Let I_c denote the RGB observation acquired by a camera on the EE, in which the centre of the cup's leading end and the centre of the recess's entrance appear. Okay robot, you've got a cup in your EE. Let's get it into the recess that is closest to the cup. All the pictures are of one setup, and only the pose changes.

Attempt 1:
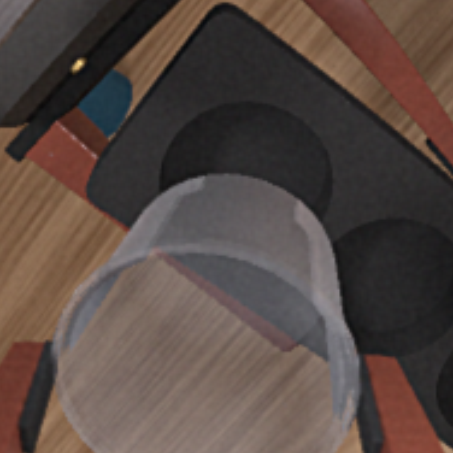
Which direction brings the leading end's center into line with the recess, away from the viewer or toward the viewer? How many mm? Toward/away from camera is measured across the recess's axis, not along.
5 mm away

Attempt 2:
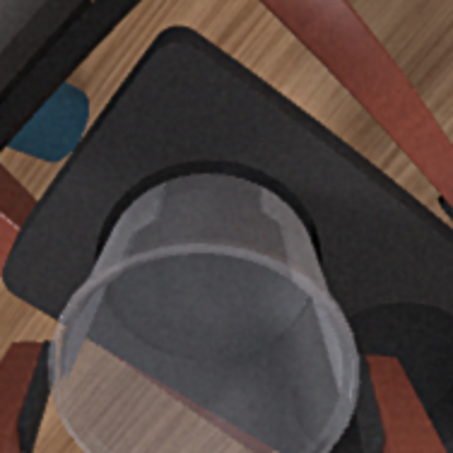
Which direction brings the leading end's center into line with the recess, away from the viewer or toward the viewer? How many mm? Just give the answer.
0 mm

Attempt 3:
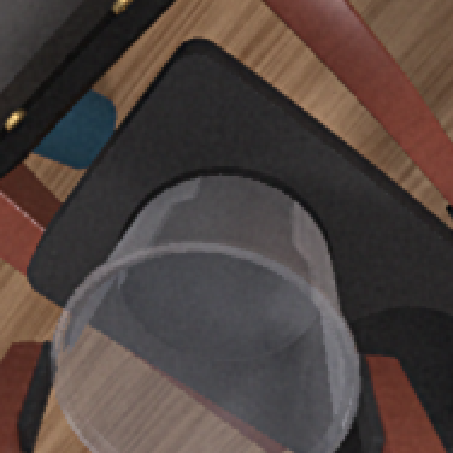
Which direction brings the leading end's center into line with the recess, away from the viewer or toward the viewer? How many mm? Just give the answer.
4 mm away
